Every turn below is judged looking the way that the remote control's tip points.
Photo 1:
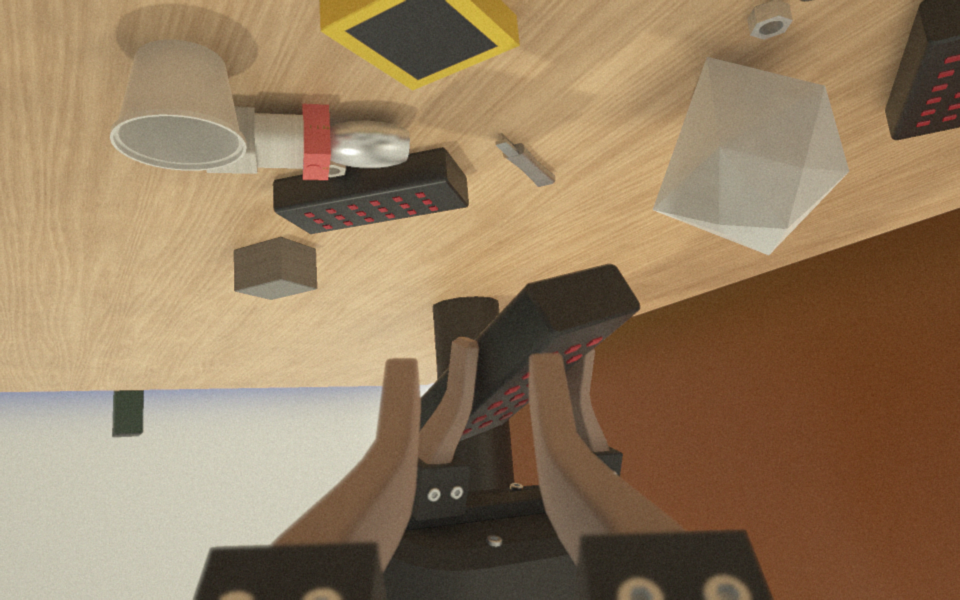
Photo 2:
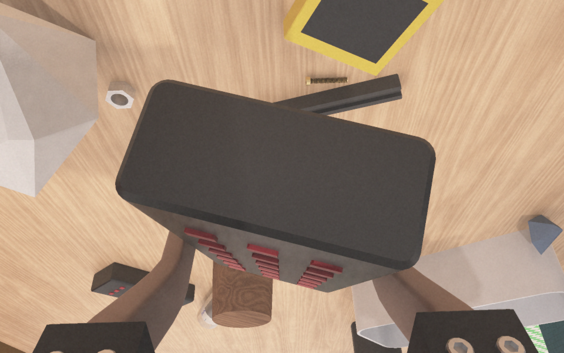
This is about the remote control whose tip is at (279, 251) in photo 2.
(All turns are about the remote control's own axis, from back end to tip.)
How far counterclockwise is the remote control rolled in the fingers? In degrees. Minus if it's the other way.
-16
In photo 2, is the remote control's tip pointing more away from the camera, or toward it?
away
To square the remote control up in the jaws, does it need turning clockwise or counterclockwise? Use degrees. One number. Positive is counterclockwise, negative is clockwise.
16
